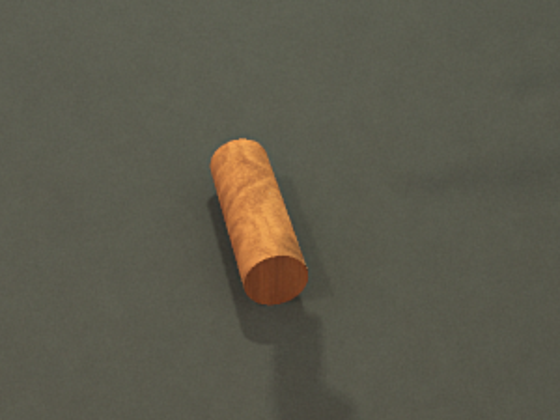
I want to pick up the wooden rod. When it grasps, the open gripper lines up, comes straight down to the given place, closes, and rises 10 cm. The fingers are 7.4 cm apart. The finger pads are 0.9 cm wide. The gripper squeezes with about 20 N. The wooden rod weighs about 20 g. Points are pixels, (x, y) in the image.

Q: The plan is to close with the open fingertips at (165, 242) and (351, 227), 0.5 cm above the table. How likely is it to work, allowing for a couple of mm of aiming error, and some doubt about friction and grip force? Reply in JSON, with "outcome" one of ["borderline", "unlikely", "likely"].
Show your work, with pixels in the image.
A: Way in: clear.
The fingers overlap it by 1.9 cm from their tips.
Width at the pads: 2.4 cm
Once gripped, the pads press on it head-on.
Weight: about 20 g
Center of mass: (256, 218), 0.1 cm horizontally from the middle of where it's gripped
The pads can hold that.
Answer: {"outcome": "likely"}
